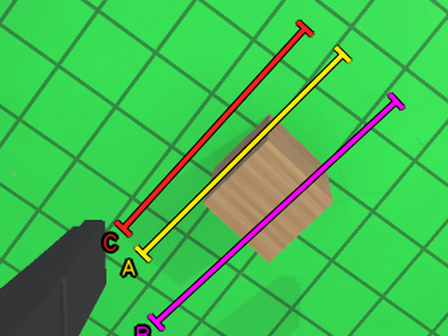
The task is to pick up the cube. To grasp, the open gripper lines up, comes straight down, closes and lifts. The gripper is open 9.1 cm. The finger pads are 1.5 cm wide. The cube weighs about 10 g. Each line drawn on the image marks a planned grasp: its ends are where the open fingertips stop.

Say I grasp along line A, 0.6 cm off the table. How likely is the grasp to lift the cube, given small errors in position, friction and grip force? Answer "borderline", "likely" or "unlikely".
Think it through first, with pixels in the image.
Open fingertips: (142, 253) and (342, 54)
Way in: clear.
The fingers overlap it by 2.0 cm from their tips.
Width at the pads: 2.5 cm
Once gripped, the pads press on it head-on.
Weight: about 10 g
Center of mass: (269, 183), 1.0 cm horizontally from the middle of where it's gripped
The pads can hold that.
Answer: likely
